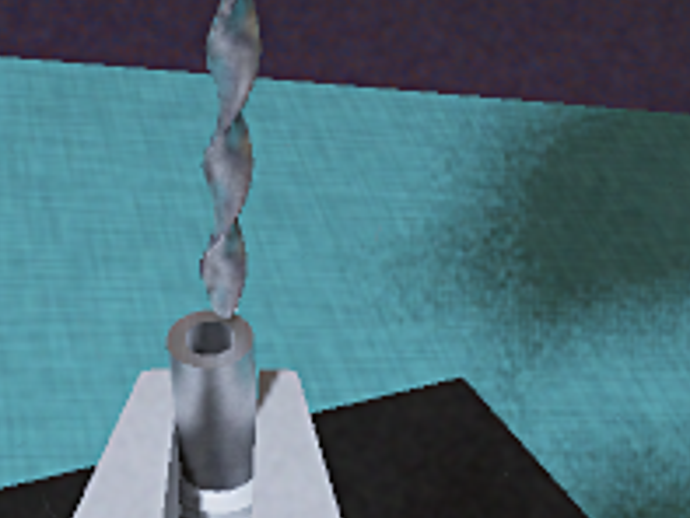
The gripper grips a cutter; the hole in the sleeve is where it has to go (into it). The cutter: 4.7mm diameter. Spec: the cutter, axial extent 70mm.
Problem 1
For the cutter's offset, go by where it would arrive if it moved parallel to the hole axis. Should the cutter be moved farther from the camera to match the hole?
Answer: No
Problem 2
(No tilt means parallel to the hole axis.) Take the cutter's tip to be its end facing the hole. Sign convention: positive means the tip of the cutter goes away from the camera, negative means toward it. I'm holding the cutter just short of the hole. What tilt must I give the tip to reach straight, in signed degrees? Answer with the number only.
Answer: 2
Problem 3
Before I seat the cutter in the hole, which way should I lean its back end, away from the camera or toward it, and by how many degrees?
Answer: Toward the camera, by 2 degrees.
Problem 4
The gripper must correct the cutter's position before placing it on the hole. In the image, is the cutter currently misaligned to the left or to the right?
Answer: To the right
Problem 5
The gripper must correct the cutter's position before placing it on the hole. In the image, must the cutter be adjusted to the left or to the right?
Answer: To the left
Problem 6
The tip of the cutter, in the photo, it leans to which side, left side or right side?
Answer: left
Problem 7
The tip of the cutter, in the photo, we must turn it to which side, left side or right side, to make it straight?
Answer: right
